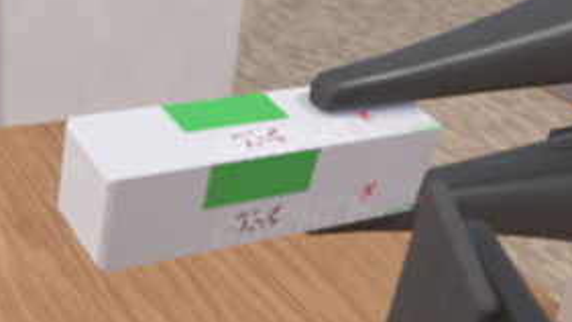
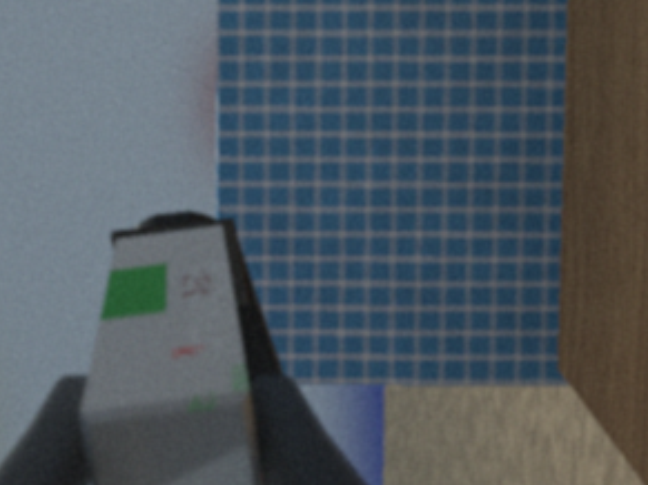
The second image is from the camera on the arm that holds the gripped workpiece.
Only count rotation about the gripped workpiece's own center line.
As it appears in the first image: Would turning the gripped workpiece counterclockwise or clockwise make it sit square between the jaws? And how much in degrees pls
8° counterclockwise

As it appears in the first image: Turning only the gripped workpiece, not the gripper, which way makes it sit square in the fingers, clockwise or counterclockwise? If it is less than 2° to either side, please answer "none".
counterclockwise

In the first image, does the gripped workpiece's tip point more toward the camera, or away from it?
toward

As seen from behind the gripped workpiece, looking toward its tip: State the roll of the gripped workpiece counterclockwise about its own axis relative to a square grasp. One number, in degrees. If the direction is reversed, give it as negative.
8
